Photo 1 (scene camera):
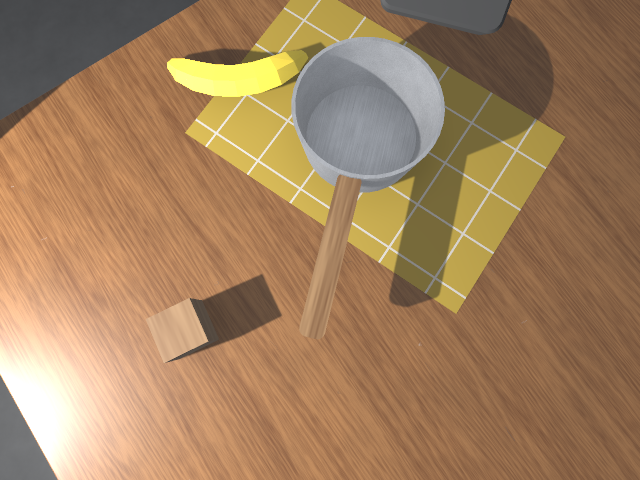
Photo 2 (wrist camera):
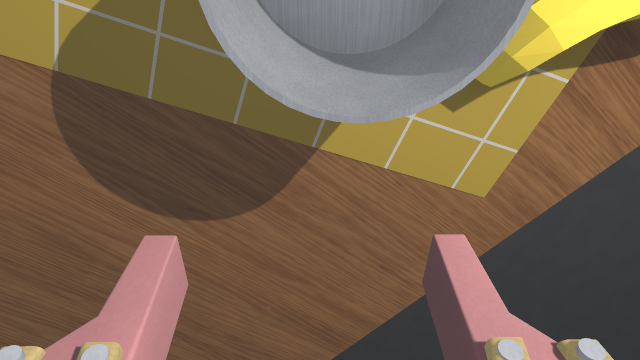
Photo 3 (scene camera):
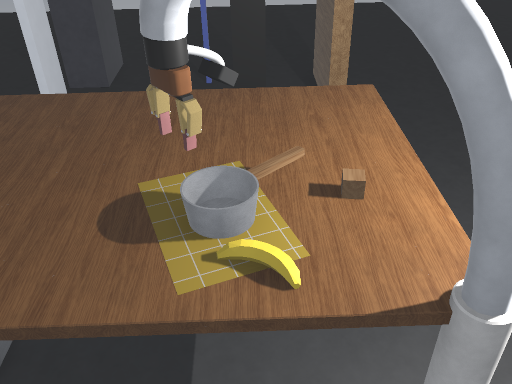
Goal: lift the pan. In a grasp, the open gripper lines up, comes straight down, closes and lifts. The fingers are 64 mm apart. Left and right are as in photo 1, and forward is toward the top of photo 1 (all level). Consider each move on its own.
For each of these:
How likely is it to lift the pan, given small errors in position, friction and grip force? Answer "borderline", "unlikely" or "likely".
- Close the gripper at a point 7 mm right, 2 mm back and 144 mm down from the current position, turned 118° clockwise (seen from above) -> likely
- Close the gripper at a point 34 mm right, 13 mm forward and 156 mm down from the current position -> unlikely
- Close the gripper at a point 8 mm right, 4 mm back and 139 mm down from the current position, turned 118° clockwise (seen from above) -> likely
